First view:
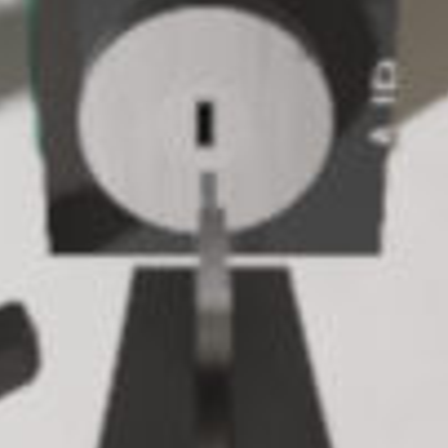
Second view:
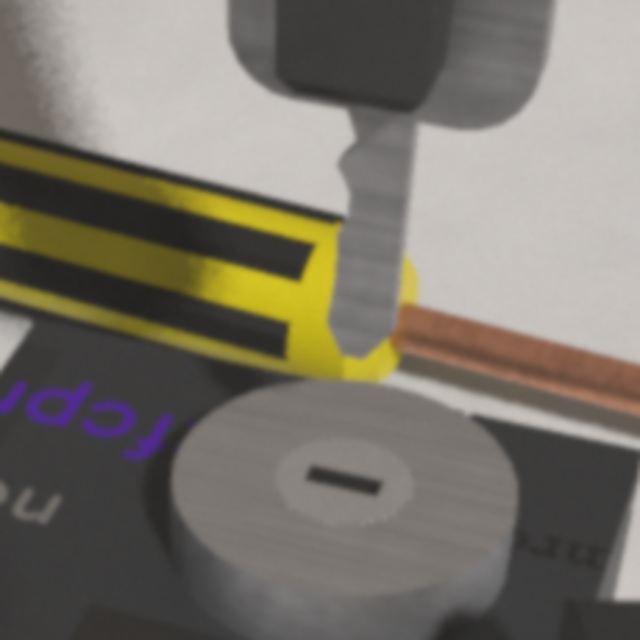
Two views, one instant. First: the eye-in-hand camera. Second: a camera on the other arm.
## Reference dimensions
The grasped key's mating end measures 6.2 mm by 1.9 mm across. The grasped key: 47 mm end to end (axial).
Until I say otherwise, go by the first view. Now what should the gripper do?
It's lined up and straight, so slide it straight in.
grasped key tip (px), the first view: (208, 178)
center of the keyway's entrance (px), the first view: (205, 124)
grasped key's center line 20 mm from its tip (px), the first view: (210, 273)
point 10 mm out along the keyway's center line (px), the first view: (206, 163)
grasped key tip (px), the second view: (355, 351)
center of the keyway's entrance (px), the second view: (343, 481)
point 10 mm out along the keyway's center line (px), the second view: (351, 389)
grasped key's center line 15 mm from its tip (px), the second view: (370, 196)
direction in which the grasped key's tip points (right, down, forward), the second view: [0.01, 0.72, 0.69]
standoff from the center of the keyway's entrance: 13.8 mm
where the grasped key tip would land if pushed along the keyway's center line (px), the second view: (343, 479)
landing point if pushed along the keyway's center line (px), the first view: (207, 124)
